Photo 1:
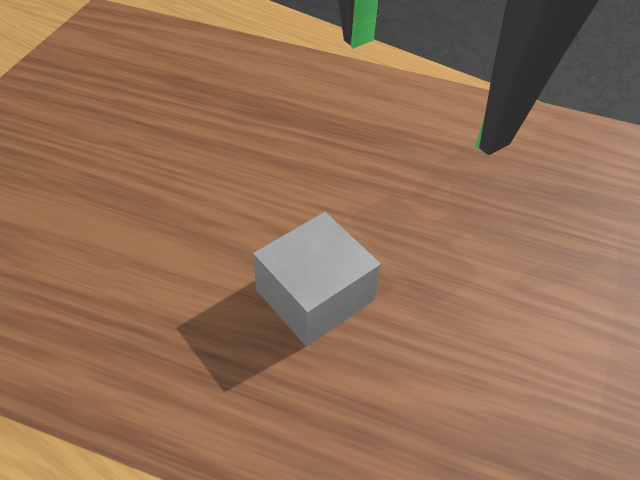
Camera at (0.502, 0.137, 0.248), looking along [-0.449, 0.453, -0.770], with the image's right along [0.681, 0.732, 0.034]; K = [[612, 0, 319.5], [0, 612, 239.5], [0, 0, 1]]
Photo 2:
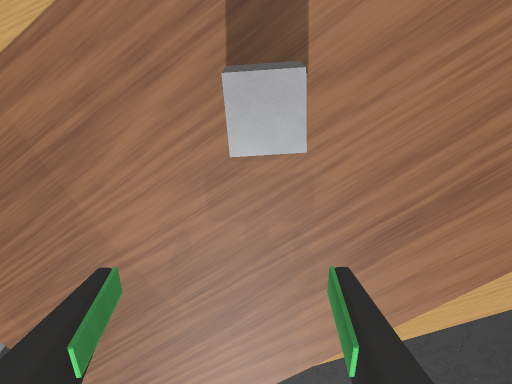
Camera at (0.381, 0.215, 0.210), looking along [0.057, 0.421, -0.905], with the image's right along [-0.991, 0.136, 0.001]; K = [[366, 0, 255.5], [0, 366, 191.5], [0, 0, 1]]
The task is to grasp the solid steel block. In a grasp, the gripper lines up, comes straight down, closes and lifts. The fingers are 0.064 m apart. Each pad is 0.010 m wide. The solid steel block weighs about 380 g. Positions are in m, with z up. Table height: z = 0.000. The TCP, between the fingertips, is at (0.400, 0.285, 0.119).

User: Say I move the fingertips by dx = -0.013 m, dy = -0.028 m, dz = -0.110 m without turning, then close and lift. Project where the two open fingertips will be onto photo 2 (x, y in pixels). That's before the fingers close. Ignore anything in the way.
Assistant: (195, 107) and (312, 107)

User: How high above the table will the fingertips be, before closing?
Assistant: 0.010 m

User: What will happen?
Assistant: It's held firmly, and lifts cleanly.

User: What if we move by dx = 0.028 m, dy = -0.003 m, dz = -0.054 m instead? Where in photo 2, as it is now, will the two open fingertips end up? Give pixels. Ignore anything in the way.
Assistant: (97, 203) and (242, 202)

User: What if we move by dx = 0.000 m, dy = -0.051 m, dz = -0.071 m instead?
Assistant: (141, 77) and (291, 76)
